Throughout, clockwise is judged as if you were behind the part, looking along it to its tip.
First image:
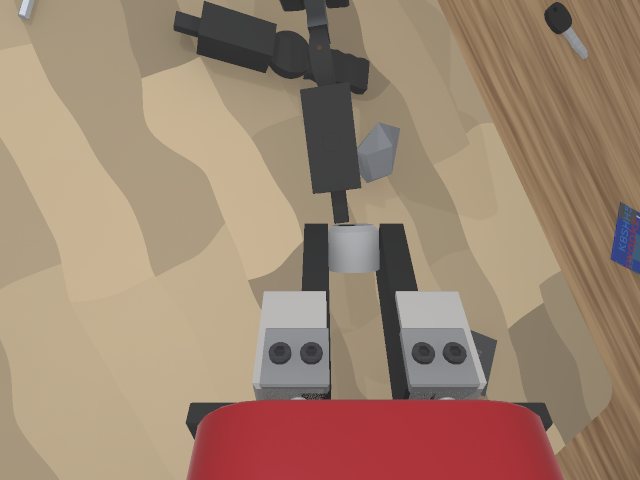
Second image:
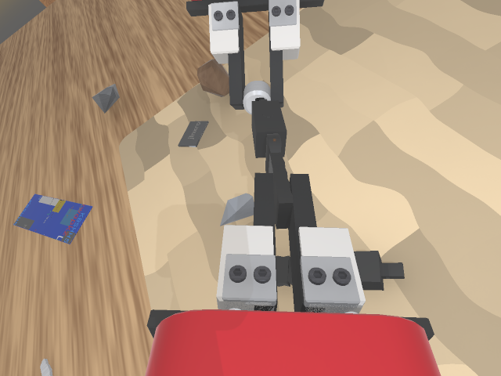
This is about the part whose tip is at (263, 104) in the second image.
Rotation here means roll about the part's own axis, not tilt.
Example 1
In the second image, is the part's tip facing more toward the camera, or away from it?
Away
